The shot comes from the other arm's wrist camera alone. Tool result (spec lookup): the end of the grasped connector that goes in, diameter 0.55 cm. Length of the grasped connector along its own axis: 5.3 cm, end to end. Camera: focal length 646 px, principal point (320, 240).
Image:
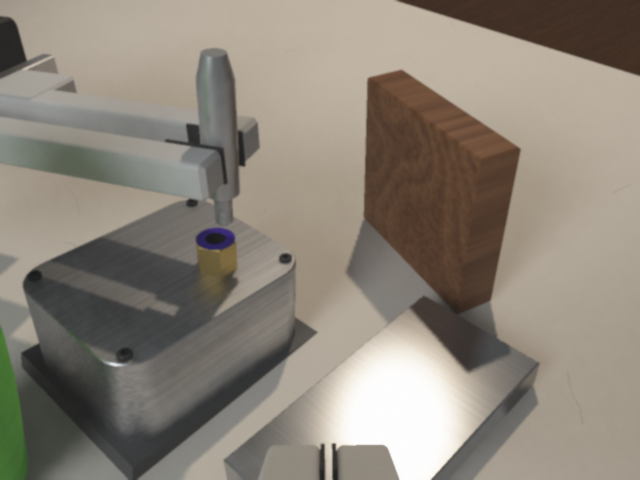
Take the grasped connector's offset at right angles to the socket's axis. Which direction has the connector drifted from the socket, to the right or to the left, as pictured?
It has drifted to the right.

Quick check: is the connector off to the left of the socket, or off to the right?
It's off to the right.

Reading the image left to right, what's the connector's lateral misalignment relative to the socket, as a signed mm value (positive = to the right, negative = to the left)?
+3 mm

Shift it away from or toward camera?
Away

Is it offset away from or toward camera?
Toward

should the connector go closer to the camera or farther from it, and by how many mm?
farther from the camera, 1 mm
